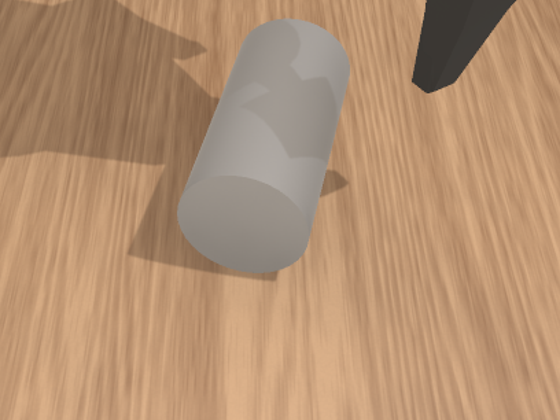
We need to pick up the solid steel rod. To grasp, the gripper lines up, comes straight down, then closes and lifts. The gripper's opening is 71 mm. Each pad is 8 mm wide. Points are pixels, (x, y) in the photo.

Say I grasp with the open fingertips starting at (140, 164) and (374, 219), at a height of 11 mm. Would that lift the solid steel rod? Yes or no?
Yes
